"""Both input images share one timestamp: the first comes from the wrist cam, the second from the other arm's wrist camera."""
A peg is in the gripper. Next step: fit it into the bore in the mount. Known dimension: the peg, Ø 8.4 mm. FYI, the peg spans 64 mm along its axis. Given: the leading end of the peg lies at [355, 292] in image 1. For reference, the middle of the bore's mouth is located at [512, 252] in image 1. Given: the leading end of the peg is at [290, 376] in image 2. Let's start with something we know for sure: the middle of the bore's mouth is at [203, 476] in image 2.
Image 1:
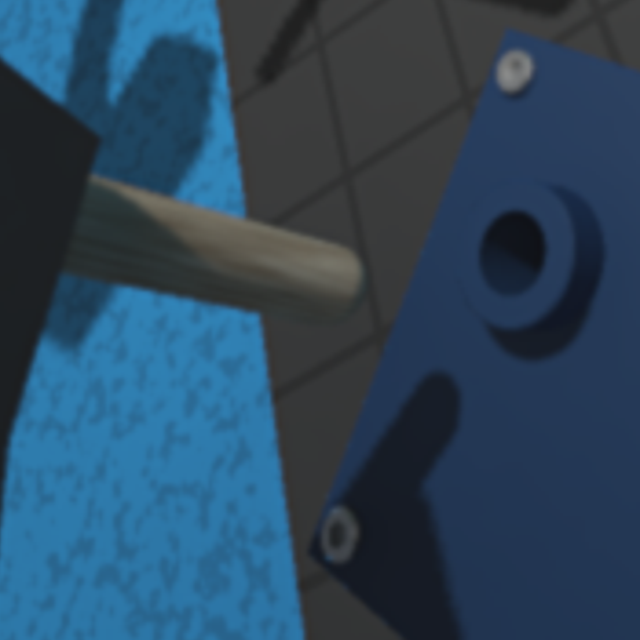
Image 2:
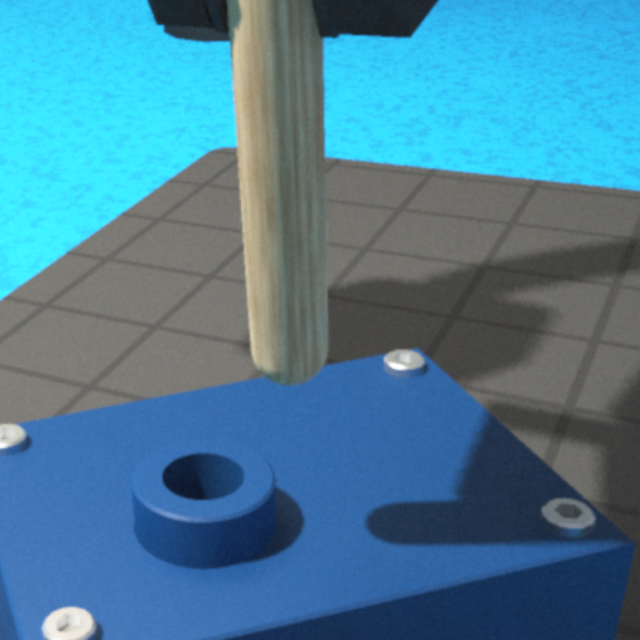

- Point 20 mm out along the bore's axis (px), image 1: [401, 240]
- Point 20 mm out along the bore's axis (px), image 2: [199, 331]
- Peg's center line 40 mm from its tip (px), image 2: [275, 27]
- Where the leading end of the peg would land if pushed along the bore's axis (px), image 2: [288, 494]
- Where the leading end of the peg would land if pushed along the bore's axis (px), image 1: [447, 296]
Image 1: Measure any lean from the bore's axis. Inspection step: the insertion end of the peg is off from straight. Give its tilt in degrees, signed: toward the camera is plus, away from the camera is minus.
5°
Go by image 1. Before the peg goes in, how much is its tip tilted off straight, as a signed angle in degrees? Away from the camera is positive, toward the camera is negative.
-5°
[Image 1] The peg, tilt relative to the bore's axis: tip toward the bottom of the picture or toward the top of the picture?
Down
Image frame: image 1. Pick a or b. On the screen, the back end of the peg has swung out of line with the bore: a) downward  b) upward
b
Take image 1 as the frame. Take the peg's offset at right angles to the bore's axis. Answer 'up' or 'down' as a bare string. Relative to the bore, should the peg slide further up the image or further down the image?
up
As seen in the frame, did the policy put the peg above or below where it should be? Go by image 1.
Below
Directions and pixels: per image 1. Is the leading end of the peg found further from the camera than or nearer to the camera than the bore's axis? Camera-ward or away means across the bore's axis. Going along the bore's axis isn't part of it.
Further
